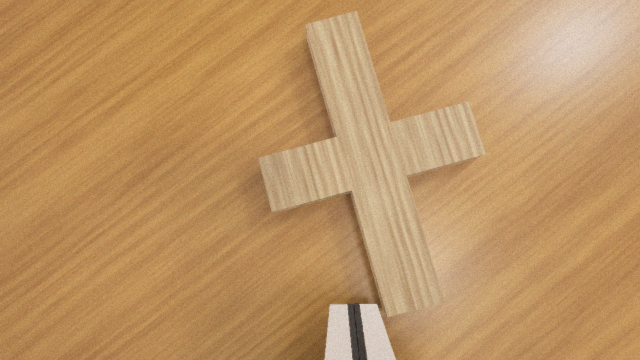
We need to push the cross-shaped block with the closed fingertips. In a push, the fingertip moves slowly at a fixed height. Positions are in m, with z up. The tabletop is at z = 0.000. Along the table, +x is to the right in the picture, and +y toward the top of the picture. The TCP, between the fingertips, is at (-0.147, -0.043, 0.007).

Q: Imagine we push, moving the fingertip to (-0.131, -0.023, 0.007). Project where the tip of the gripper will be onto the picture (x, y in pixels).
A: (393, 260)

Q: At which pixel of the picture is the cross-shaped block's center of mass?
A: (369, 158)

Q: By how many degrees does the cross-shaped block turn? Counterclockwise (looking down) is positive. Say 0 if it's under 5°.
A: 15

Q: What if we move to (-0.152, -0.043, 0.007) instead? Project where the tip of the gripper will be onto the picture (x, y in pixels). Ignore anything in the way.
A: (339, 313)

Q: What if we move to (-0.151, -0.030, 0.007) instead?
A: (342, 280)

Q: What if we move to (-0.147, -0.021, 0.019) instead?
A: (354, 259)

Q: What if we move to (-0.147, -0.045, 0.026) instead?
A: (357, 332)
